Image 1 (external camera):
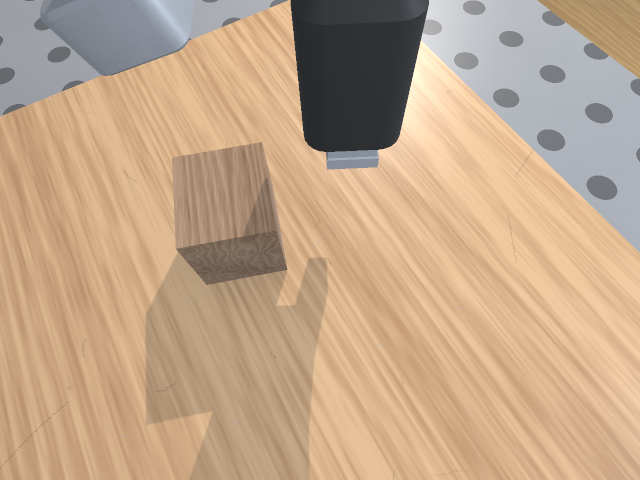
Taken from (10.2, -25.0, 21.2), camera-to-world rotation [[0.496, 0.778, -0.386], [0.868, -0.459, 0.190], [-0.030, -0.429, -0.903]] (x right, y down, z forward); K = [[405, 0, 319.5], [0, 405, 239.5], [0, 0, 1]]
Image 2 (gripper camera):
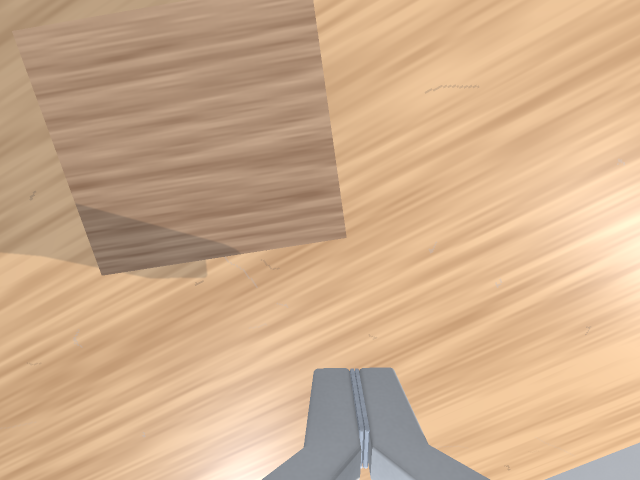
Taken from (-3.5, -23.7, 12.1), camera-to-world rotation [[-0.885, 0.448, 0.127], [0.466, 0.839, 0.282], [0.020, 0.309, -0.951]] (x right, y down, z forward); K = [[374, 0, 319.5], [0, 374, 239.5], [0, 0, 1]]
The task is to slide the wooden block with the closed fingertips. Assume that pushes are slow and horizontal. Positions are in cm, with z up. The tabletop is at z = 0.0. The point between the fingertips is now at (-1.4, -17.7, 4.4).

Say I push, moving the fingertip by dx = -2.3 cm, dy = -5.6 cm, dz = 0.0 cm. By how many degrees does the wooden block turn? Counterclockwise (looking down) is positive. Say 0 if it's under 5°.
34
